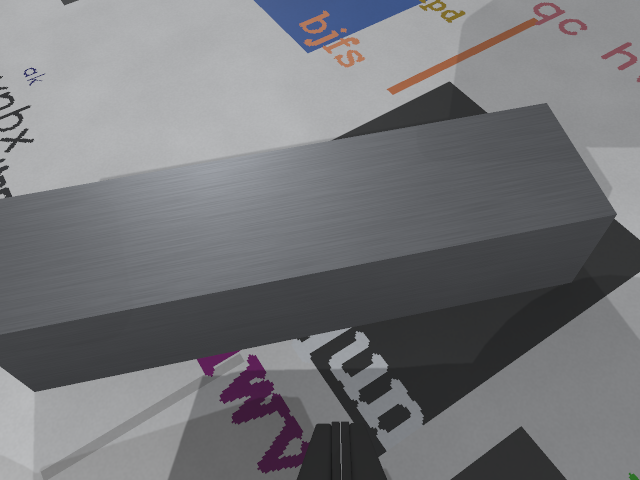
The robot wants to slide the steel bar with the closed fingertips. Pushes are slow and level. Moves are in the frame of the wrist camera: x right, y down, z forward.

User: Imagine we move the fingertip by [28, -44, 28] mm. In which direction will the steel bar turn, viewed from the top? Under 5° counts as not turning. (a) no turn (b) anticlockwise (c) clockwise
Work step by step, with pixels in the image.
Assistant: The push goes from [340, 442] to [449, 228].
In the image, it goes mostly up.
The center of mass is at [297, 243].
The push's line passes right of the center of mass.
Pushing up, right of the center of mass, turns it counterclockwise.
Answer: b

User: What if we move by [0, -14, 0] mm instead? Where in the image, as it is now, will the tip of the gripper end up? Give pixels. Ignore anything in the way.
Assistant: [340, 369]

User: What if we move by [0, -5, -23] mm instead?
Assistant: [346, 465]

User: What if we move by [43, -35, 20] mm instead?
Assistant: [519, 262]
